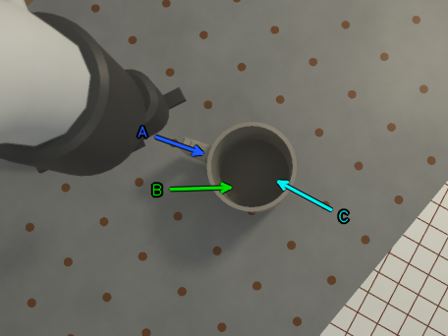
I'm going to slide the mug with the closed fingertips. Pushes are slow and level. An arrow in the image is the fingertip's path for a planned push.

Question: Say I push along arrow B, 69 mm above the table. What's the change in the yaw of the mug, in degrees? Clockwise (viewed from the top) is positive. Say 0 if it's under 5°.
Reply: -17

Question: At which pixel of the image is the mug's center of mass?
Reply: [247, 169]
